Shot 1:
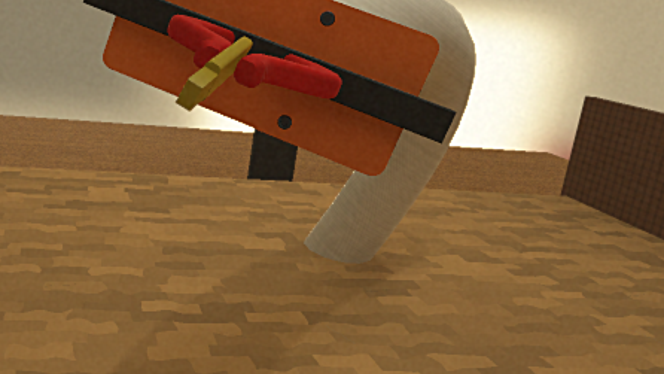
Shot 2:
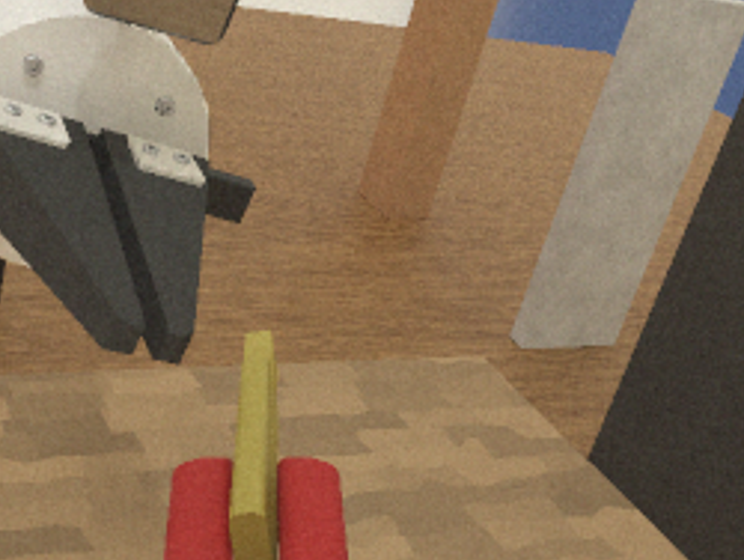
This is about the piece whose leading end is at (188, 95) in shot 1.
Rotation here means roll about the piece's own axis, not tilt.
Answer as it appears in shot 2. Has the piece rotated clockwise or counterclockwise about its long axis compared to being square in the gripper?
Counterclockwise
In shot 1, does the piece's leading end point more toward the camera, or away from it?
Toward
